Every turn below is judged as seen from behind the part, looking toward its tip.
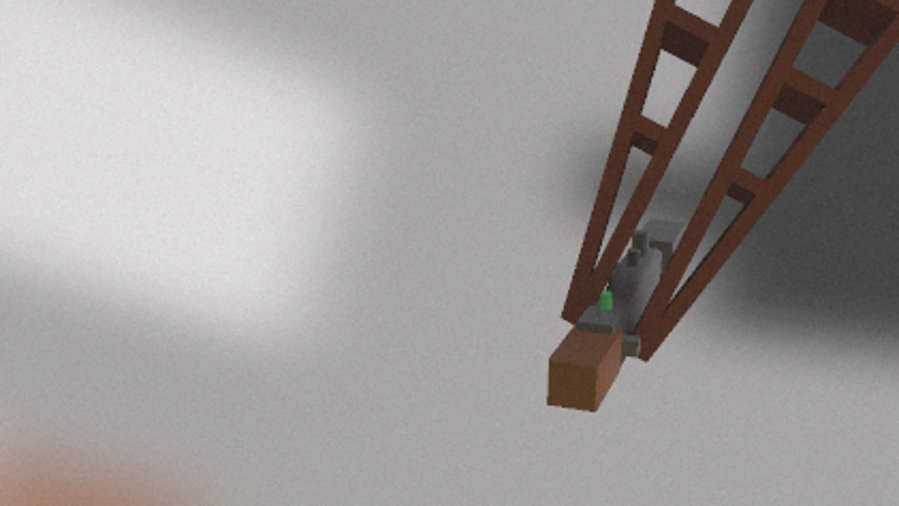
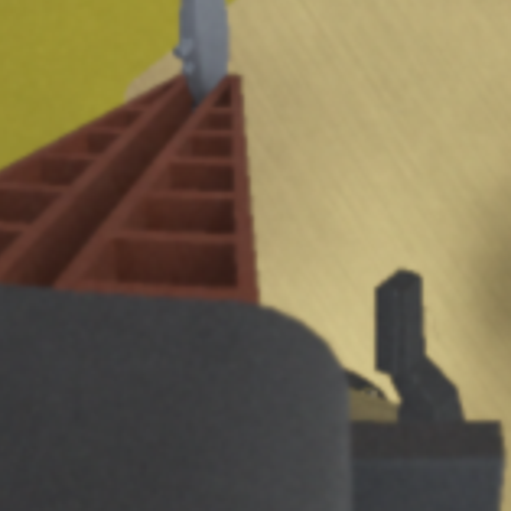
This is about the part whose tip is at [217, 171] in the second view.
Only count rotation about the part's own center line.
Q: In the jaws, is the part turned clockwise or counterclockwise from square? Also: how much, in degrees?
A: 22° clockwise
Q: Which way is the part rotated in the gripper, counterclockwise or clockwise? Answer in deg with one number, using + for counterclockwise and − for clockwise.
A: -22
